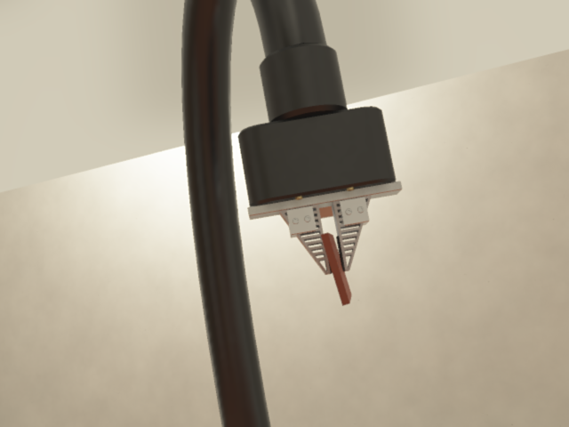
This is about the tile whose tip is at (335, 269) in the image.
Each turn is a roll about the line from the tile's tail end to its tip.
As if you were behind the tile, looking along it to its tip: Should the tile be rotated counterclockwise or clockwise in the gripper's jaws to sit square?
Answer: Counterclockwise

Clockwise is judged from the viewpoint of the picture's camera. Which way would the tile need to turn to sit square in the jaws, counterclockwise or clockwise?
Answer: Clockwise

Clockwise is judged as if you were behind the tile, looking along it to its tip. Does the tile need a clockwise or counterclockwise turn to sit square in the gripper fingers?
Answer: Counterclockwise
